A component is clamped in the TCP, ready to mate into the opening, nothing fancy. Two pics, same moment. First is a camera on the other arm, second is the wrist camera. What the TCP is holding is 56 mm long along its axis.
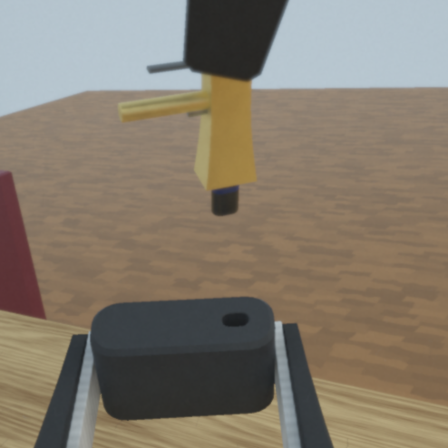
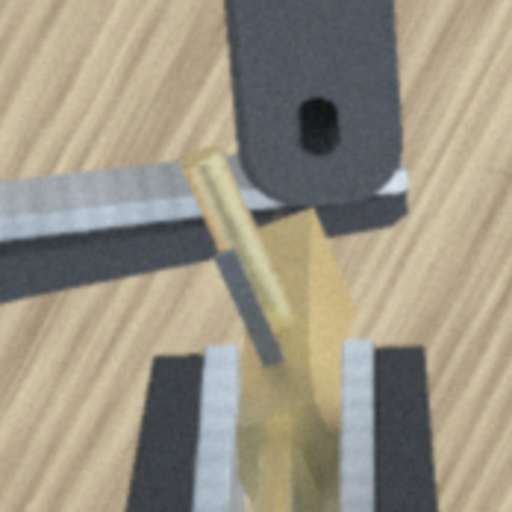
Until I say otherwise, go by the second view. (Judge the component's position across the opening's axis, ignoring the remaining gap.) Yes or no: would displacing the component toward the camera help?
No
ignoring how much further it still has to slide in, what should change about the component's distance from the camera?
make it farther
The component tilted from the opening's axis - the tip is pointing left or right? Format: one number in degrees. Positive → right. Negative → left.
-1
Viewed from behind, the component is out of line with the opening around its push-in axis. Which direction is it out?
Counterclockwise
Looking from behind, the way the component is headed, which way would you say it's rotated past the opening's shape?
Counterclockwise.
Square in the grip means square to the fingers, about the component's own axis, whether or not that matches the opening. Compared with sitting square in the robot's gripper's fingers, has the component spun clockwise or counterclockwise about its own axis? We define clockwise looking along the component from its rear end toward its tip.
Counterclockwise
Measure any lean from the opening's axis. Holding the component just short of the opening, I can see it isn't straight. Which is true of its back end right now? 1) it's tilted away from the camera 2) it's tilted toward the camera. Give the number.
1
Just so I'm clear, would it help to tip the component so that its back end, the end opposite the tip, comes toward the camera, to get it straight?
Yes
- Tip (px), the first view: [224, 210]
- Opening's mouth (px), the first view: [235, 319]
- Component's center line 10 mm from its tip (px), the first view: [225, 145]
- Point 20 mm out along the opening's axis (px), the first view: [232, 216]
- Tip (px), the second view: [294, 233]
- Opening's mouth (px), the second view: [318, 127]
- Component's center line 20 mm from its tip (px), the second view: [293, 389]
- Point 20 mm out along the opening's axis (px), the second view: [314, 236]
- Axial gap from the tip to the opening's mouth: 0.022 m
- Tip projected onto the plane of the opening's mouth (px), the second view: [300, 114]
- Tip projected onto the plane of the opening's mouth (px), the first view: [229, 324]
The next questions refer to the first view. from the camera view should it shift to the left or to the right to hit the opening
to the right
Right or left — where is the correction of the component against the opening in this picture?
Right
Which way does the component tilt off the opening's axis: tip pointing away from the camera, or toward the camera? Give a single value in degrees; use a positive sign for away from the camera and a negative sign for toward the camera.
-1
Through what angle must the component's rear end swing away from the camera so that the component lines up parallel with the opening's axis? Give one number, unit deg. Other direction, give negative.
-1
